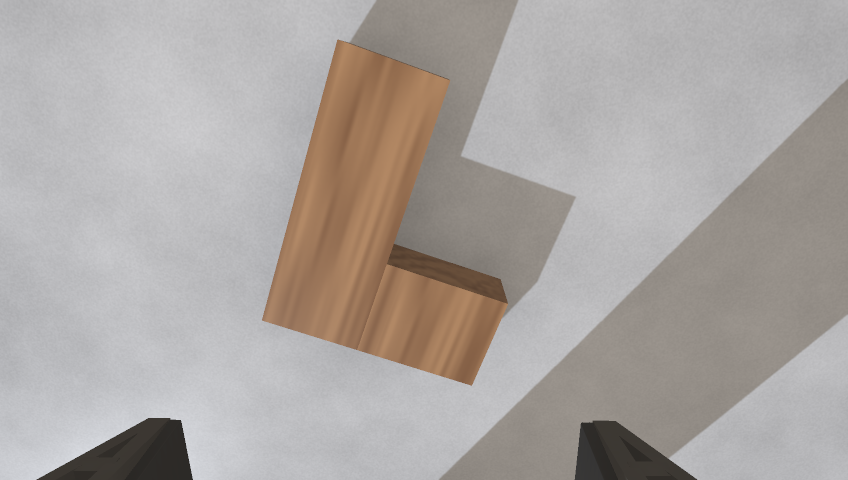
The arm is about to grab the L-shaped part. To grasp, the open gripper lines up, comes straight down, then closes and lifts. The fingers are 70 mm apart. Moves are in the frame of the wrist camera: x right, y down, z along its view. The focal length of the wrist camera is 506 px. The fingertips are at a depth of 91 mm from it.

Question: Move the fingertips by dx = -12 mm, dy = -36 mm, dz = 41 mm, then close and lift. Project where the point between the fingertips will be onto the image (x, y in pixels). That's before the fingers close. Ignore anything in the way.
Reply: (348, 253)

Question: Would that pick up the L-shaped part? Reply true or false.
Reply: false

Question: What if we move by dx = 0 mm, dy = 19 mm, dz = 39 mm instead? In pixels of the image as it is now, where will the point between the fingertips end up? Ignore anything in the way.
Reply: (394, 465)

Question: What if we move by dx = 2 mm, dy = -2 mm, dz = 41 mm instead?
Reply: (402, 382)

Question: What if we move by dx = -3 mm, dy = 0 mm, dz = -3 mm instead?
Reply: (364, 465)

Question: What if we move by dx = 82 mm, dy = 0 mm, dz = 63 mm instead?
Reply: (666, 368)

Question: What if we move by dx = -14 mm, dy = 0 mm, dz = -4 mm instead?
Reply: (298, 466)

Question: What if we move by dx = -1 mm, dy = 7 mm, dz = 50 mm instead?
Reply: (393, 407)

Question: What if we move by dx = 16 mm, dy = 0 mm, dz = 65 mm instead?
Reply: (451, 366)
